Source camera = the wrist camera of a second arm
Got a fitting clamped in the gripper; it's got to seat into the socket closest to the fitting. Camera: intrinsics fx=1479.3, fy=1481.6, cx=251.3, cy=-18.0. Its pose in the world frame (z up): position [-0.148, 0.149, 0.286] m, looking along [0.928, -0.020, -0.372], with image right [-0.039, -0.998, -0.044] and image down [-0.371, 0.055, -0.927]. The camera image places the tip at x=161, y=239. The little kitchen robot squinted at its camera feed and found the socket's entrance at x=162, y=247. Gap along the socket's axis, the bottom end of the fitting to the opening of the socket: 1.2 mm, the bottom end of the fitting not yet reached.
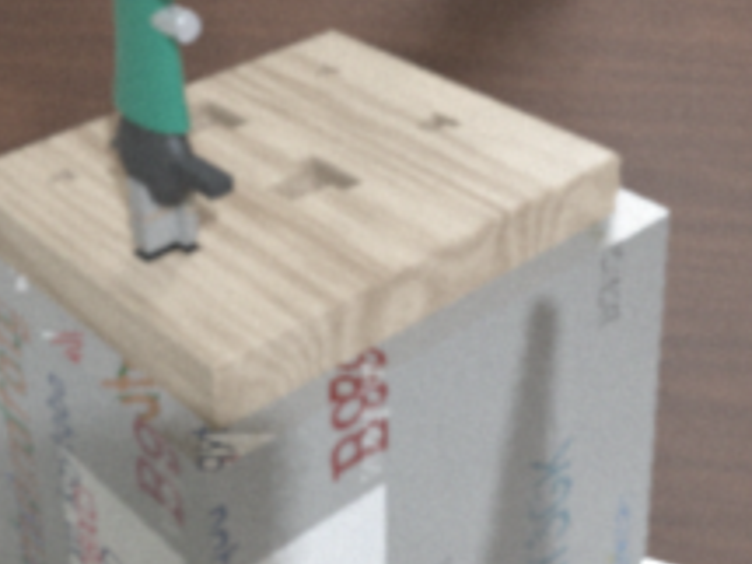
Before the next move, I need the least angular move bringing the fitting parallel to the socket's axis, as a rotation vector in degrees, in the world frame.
[0, 0, 0]

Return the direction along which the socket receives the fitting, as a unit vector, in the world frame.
[0.00, 0.00, -1.00]

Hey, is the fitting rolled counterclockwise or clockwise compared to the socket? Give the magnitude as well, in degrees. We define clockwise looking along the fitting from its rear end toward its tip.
Can't tell exactly from this view: somewhere between 10.0 degrees clockwise and 19.0 degrees counterclockwise. I'd look again from closer, or from another side.

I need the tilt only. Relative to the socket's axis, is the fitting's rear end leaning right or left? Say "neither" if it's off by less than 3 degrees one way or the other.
neither

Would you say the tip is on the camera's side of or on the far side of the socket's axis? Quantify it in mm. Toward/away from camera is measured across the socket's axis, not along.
0 mm
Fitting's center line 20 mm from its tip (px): x=151, y=109
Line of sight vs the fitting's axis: 58.6 degrees
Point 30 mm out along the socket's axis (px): x=147, y=49
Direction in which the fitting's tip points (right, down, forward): [0.04, 0.93, 0.37]
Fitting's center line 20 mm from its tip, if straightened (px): x=151, y=109
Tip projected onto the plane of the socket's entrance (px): x=162, y=247
